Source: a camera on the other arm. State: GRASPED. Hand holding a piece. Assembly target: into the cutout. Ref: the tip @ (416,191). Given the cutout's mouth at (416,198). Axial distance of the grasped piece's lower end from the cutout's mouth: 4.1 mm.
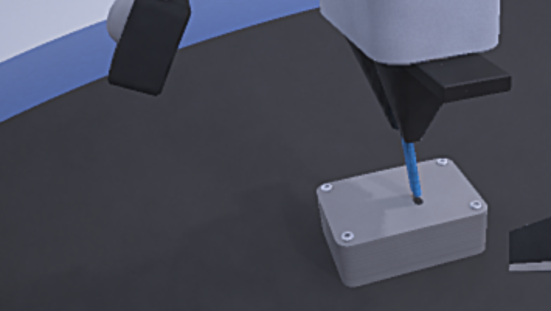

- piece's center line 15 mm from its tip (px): (411,164)
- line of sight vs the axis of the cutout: 55°
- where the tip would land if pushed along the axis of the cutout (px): (416,198)
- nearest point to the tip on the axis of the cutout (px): (416,191)

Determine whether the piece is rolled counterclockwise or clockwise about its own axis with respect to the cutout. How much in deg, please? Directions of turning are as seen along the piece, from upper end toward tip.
Can't tell exactly from this view: probably between 14° clockwise and 18° counterclockwise. A closer look or another angle would help.

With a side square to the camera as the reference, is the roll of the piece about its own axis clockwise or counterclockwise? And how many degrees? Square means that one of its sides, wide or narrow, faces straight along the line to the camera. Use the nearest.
Unclear from this view: probably between 9° clockwise and 23° counterclockwise. A closer look or another angle would help.

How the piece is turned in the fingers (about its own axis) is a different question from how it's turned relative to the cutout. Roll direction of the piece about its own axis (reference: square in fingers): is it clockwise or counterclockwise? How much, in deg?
Can't tell exactly from this view: probably between 11° clockwise and 21° counterclockwise. I'd look again from closer, or from another side.

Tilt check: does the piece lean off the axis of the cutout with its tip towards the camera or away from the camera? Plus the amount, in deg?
2° towards

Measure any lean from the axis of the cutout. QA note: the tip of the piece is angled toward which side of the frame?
Right
